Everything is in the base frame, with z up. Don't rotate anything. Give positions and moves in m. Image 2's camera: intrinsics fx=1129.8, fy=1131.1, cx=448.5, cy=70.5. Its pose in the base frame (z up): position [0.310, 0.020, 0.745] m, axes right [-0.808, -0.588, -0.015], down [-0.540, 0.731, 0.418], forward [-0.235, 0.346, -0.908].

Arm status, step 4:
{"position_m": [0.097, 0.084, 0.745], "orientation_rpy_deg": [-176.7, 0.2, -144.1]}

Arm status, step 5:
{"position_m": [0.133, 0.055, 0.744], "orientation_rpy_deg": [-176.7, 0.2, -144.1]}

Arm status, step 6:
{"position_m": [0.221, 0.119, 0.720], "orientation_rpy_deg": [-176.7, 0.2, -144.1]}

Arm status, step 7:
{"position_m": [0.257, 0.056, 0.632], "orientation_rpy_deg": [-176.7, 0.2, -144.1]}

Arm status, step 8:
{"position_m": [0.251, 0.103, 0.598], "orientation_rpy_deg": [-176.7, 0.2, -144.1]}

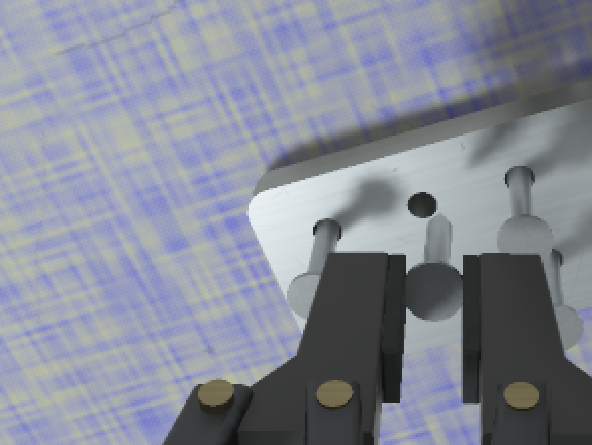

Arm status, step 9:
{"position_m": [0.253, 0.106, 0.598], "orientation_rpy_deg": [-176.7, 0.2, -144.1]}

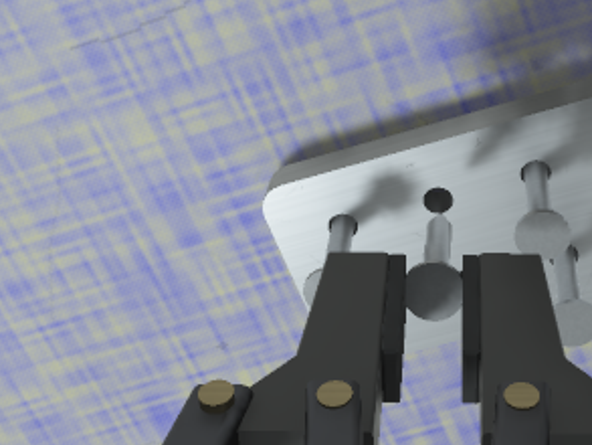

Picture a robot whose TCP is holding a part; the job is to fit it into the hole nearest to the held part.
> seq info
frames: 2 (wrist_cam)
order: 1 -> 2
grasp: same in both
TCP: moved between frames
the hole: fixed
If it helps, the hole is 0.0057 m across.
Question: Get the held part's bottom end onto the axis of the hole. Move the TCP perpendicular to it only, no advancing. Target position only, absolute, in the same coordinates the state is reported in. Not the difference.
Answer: [0.252, 0.109, 0.598]
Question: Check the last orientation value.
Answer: [-176.7, 0.2, -144.1]
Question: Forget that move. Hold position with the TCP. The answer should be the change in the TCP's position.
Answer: [0.000, 0.000, 0.000]
